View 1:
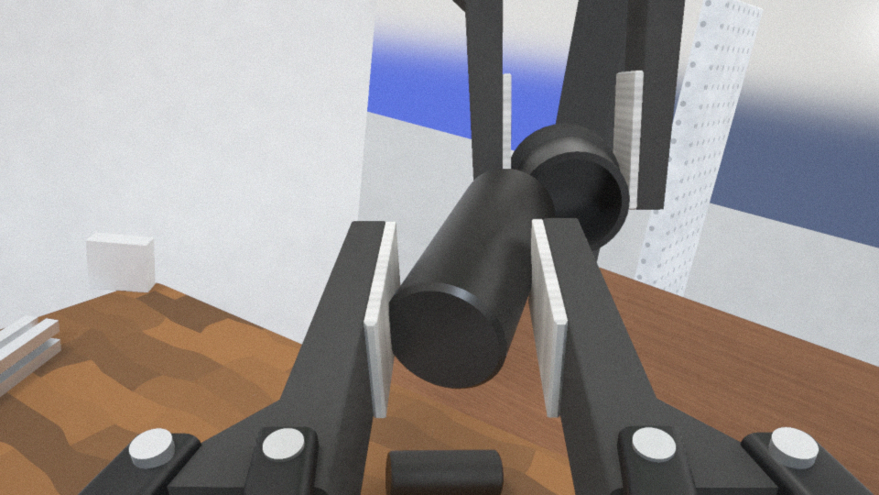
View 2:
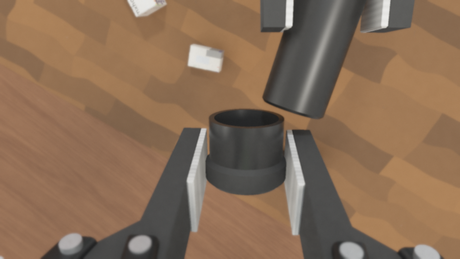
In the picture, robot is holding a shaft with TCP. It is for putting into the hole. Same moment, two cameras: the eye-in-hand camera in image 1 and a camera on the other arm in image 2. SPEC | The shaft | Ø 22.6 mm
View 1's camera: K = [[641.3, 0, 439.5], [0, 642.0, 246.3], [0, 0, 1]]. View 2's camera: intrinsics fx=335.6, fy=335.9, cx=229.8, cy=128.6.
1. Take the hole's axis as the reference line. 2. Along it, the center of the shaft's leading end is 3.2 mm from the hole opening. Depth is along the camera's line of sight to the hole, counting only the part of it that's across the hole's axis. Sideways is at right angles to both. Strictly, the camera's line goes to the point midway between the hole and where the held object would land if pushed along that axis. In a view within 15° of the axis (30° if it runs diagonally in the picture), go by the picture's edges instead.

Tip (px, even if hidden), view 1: (509, 210)
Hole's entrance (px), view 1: (573, 205)
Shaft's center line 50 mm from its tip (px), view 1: (446, 332)
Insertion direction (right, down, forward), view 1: [0.03, -0.40, 0.91]
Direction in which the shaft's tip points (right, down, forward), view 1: [0.31, -0.47, 0.82]
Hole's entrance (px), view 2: (246, 117)
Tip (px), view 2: (291, 109)
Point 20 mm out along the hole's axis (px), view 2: (247, 60)
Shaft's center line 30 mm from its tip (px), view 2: (320, 25)
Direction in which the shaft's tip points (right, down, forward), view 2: [-0.29, 0.93, 0.21]
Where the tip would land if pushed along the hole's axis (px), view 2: (291, 118)
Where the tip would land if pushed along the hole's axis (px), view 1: (508, 206)
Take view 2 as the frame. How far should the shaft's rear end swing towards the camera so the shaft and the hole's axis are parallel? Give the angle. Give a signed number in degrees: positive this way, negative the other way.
6.6
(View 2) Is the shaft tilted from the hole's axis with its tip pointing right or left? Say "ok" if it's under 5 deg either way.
Left
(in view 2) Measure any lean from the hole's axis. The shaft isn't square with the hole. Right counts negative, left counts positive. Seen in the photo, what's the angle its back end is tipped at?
-16.1°
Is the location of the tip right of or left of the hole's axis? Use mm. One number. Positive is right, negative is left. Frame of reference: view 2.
15.9
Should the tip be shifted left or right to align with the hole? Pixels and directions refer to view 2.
Left
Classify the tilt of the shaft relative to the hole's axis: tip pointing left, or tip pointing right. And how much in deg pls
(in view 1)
Right, 17.4 deg
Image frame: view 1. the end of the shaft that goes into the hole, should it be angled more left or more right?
left
